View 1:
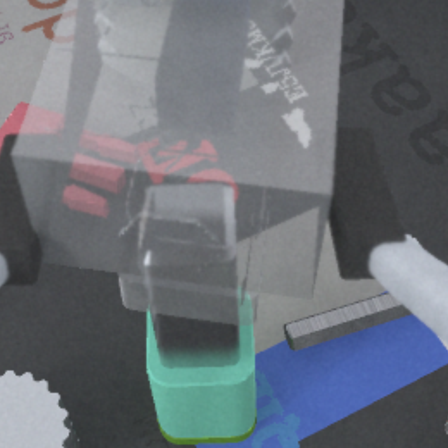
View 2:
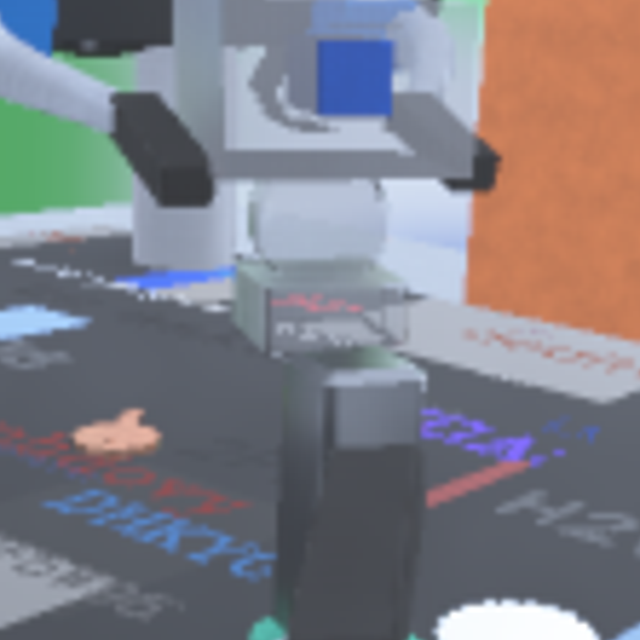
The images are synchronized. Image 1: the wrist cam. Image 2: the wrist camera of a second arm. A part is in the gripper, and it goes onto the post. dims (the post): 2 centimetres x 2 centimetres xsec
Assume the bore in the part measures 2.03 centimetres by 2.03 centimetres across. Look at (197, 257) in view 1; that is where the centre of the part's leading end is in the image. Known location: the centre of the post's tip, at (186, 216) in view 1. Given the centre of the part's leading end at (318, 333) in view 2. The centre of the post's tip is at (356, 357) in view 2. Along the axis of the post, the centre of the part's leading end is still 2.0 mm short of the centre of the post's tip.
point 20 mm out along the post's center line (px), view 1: (179, 159)
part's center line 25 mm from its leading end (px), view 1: (196, 188)
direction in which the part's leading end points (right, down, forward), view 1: [0.02, 0.67, 0.74]
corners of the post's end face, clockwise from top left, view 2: (295, 349), (375, 344), (417, 366), (334, 372)
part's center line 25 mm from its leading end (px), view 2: (319, 197)
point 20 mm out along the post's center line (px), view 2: (362, 247)
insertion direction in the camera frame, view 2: [-0.09, 0.97, 0.21]
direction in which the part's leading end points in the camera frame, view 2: [-0.04, 0.98, 0.21]
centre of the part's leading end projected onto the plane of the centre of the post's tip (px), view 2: (317, 343)
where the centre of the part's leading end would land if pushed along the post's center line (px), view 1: (198, 262)

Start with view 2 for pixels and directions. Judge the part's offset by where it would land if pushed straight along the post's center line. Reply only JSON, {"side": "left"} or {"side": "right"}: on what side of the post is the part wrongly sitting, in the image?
{"side": "left"}

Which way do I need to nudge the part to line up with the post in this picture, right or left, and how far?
Right, 6.9 mm

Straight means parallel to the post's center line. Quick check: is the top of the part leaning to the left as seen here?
Yes.

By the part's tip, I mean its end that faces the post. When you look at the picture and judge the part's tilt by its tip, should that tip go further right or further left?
The tip should go further left.

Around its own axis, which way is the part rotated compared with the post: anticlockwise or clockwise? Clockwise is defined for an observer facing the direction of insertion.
clockwise

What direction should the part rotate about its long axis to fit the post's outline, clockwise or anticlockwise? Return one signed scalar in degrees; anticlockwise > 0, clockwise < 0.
9.7

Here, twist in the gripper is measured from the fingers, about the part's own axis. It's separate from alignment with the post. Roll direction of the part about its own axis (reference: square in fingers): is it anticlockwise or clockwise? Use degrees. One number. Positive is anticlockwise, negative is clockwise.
-9.7

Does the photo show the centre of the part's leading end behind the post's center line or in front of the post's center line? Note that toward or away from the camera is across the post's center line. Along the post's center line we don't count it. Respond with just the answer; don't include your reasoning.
behind

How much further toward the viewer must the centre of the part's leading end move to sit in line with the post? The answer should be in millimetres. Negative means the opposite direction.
8.7
